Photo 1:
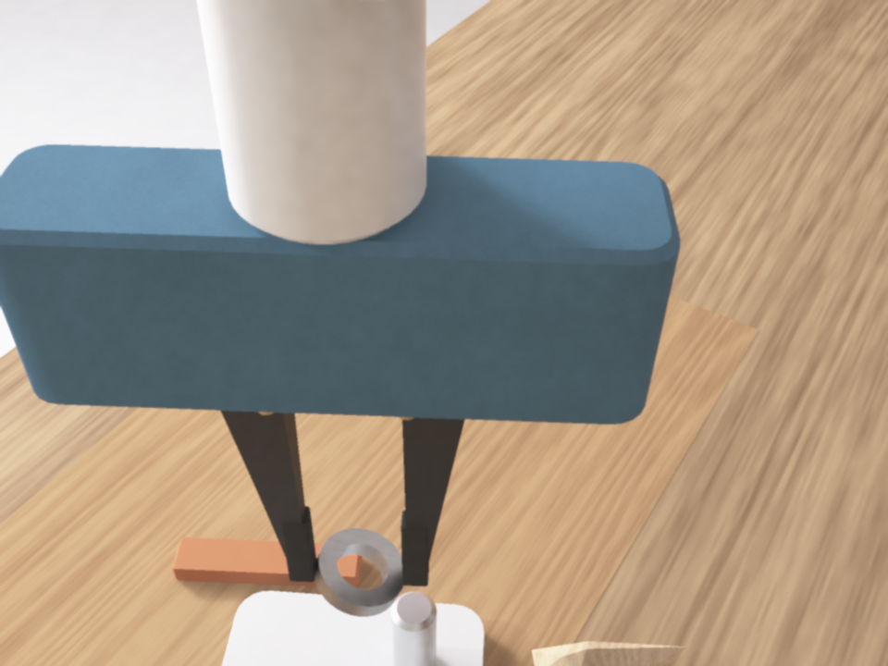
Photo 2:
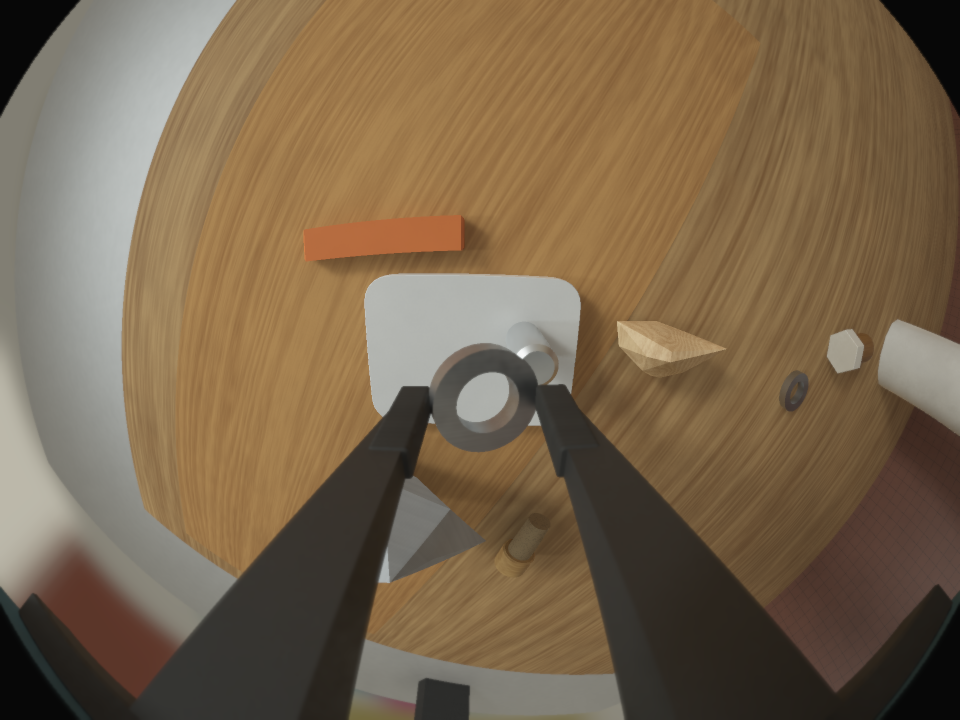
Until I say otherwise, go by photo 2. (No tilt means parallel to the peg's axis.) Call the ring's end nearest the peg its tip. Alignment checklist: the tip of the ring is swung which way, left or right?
left
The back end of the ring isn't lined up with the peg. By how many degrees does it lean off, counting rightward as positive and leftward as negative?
+18.7°
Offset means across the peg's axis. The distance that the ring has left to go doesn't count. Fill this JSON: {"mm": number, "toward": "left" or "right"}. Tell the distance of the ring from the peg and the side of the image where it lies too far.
{"mm": 18, "toward": "left"}
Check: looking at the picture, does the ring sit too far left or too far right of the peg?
Too far left
